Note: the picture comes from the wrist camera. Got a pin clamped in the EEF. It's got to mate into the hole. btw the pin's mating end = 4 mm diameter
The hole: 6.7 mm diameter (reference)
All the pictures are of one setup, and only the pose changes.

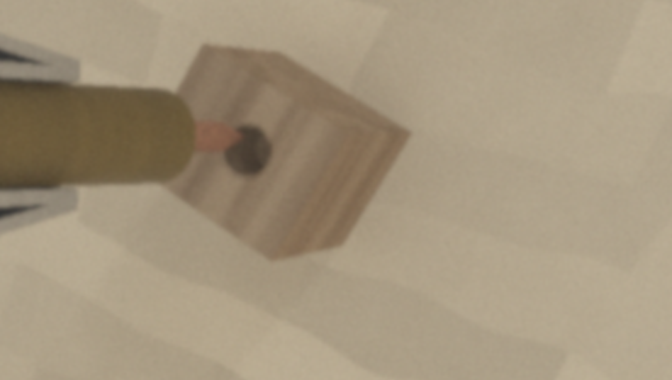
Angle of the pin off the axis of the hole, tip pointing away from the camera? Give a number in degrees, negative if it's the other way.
-9
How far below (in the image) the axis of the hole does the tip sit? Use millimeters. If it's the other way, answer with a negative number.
-1.8
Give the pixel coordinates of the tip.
[242, 137]

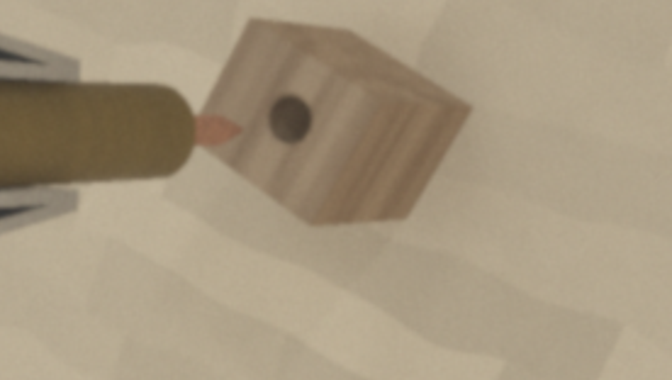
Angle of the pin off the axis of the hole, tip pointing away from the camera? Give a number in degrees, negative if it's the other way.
0
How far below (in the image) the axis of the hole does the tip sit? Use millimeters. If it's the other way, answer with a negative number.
1.6
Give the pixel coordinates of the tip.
[242, 129]

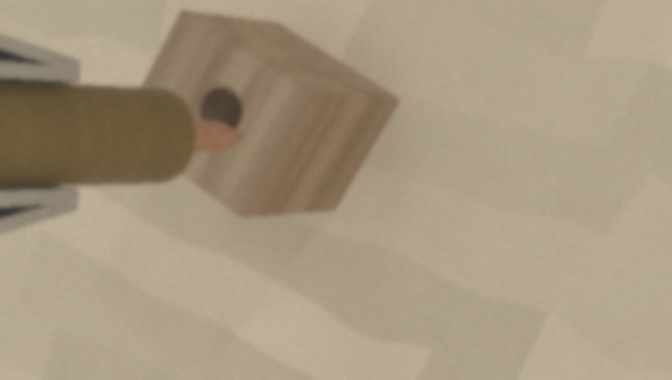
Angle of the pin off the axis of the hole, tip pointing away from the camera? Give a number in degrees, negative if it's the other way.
-3
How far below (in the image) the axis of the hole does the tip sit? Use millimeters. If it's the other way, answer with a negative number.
3.4
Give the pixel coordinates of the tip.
[242, 137]

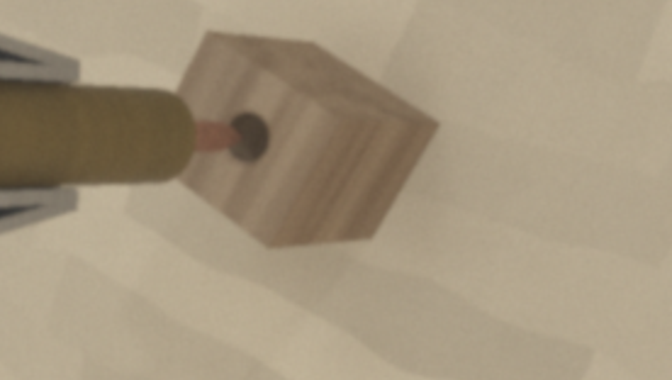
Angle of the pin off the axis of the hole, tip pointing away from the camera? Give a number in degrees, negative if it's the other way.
0
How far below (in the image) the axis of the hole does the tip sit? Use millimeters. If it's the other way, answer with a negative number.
0.0
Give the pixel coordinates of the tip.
[242, 137]

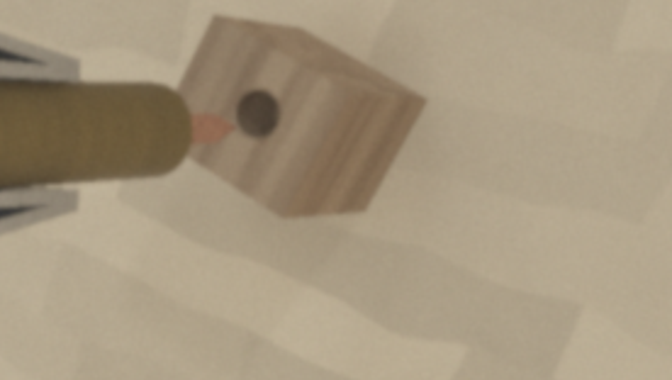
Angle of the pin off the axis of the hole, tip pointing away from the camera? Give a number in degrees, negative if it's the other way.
-3
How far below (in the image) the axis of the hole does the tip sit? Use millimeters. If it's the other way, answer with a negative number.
2.0
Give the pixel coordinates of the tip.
[234, 127]

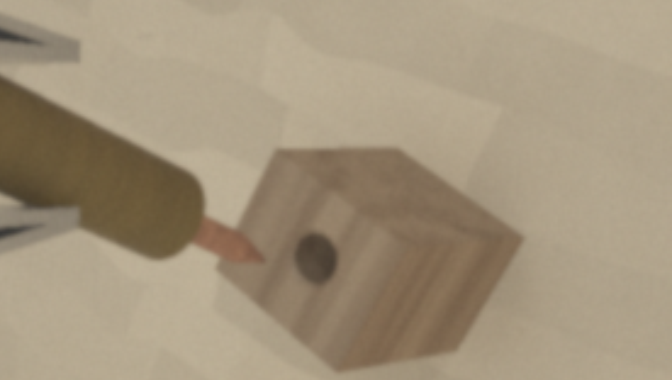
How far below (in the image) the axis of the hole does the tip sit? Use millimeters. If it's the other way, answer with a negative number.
-0.3
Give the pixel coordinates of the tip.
[264, 260]

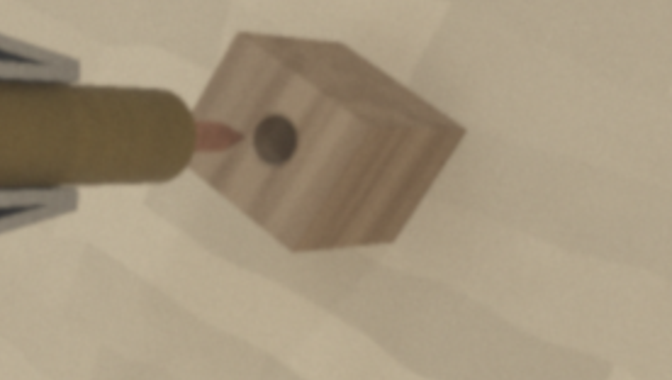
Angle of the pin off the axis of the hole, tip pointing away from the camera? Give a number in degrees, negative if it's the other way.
0
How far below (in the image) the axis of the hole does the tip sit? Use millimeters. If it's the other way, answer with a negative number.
-0.3
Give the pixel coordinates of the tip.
[242, 137]

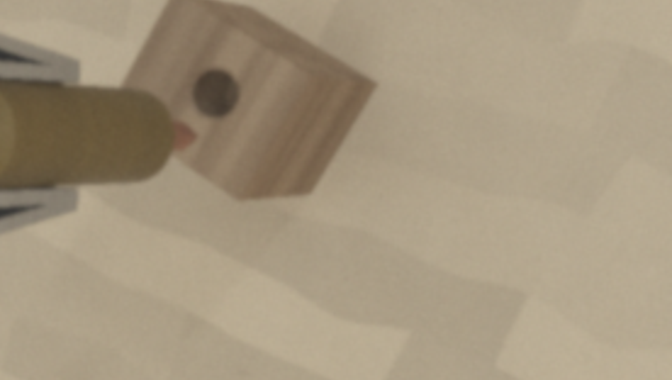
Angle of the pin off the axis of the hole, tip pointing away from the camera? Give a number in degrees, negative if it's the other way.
0
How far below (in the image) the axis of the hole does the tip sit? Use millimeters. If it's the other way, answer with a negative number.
6.0
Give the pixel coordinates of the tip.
[196, 136]
